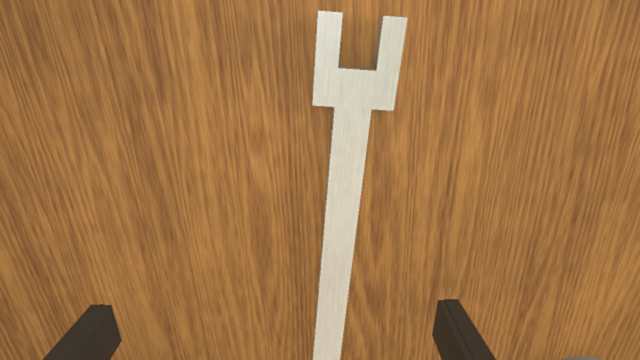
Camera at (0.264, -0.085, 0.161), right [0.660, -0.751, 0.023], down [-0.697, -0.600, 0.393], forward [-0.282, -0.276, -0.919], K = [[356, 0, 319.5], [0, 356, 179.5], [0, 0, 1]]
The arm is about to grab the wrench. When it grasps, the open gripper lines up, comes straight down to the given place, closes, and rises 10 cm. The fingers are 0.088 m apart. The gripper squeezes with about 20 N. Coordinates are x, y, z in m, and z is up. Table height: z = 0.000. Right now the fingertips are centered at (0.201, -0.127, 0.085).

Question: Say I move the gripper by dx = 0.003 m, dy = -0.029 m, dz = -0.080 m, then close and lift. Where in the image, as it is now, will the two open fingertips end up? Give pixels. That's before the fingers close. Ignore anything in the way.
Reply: (252, 225) and (426, 223)

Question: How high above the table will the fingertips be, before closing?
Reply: 0.005 m

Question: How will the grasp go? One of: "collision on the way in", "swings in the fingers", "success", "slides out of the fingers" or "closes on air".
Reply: success

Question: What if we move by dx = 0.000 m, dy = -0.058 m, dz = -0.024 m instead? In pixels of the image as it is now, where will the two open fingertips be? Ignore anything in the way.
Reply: (286, 349) and (514, 345)

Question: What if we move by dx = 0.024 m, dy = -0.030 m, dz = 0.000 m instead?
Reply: (257, 323) and (567, 318)
